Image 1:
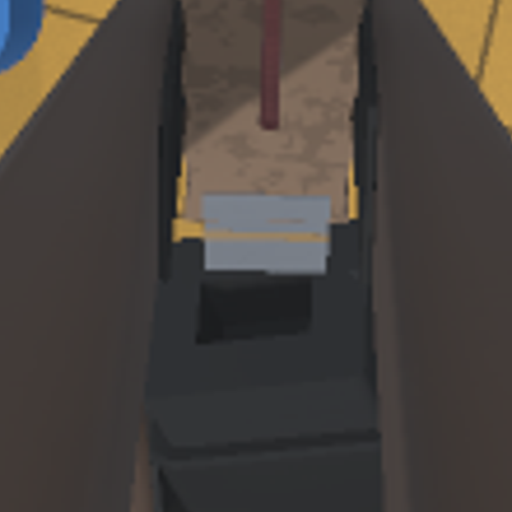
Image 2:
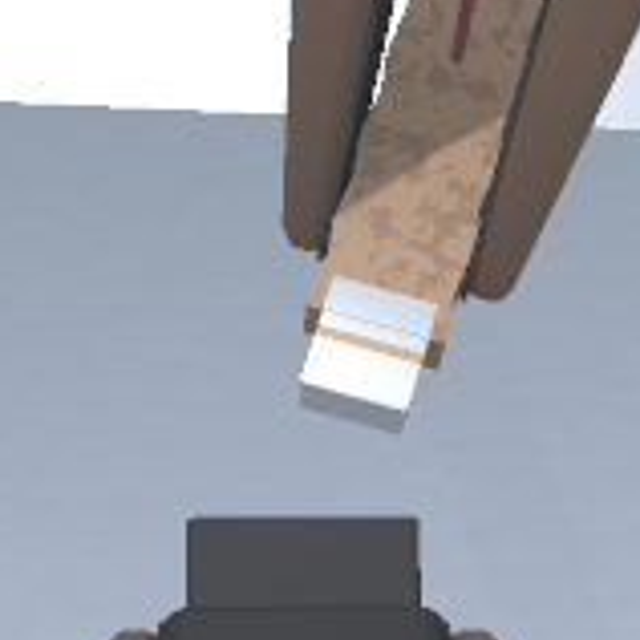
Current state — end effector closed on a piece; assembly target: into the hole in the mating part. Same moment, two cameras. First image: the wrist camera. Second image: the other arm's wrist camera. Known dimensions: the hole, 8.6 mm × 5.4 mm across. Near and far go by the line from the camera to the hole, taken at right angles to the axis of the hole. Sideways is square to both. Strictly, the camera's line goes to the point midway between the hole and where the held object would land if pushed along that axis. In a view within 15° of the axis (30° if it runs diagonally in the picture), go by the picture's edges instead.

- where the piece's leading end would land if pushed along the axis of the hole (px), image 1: [305, 322]
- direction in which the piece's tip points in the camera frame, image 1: [-0.03, 0.65, 0.76]
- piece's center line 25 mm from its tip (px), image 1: [272, 12]
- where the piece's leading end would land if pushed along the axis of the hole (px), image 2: [354, 539]
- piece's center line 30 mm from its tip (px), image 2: [452, 77]
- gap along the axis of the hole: 10.5 mm
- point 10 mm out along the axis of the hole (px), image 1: [215, 229]
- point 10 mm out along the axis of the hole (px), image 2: [299, 425]
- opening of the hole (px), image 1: [254, 306]
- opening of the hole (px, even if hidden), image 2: [301, 548]
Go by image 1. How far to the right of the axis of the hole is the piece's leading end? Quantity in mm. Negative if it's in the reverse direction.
2.8
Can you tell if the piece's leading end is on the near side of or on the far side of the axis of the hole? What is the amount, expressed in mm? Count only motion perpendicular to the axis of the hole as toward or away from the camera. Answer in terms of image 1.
near side, 3.3 mm
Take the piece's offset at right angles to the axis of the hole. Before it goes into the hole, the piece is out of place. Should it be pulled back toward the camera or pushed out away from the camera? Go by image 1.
Pushed out
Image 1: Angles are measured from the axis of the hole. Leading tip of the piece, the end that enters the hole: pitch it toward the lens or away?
Toward the lens
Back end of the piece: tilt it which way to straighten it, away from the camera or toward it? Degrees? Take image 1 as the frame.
Away from the camera, 7.9°
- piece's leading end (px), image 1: [265, 241]
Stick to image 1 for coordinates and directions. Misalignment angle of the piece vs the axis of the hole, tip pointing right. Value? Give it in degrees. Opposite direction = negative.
-14.8
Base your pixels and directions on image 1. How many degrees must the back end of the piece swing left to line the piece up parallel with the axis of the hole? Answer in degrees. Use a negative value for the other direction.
14.8
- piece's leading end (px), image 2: [351, 409]
